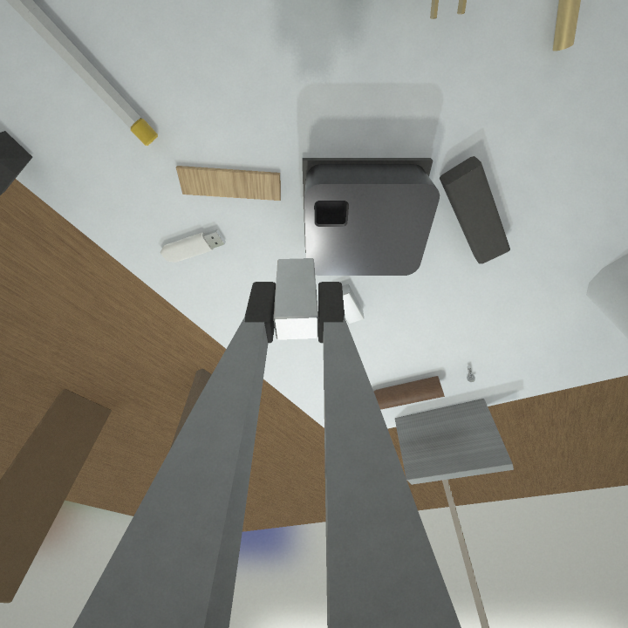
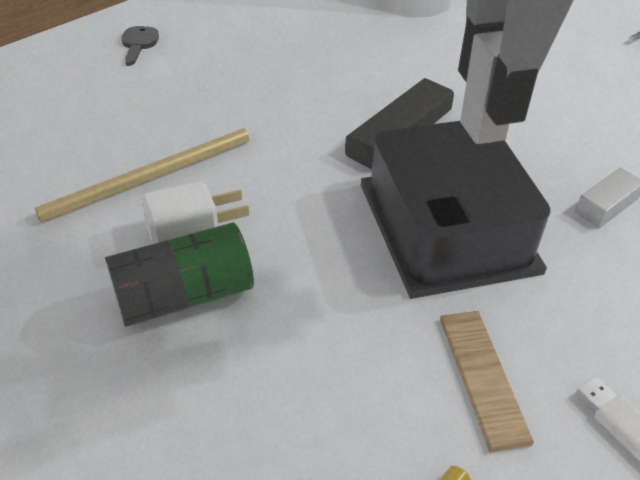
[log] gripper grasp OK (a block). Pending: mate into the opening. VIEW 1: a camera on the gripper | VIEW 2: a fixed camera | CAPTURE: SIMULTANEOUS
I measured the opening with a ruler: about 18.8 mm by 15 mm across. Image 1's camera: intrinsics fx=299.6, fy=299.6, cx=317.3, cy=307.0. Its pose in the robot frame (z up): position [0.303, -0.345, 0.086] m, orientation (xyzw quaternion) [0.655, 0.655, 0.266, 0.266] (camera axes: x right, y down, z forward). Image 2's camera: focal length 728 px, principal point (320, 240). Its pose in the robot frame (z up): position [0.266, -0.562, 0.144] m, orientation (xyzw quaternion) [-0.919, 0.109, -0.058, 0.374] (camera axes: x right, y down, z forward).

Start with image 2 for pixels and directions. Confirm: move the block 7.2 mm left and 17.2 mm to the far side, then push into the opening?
No. Tilt the block's back end 3° to the near side, pivoting on its leading end. Then make that move, and guide it straight in.
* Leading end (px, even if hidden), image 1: (296, 269)
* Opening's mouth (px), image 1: (331, 214)
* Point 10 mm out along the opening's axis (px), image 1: (331, 222)
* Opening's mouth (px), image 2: (448, 209)
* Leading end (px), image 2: (482, 131)
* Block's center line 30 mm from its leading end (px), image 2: (495, 62)
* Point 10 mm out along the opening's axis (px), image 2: (451, 193)
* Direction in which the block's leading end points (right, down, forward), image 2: [-0.01, 0.74, 0.68]
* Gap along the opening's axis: 59.5 mm
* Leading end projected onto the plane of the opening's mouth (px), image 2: (458, 237)
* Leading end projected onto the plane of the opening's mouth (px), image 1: (301, 210)
